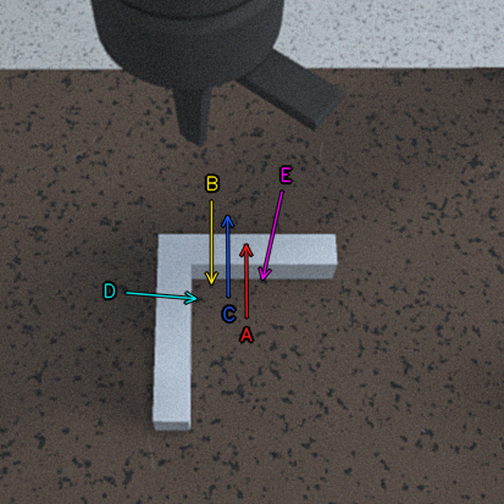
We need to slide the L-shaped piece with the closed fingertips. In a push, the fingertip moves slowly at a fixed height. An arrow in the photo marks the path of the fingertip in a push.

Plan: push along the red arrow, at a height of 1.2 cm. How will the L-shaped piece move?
It slides, and turns counterclockwise by about 10° (seen from above).
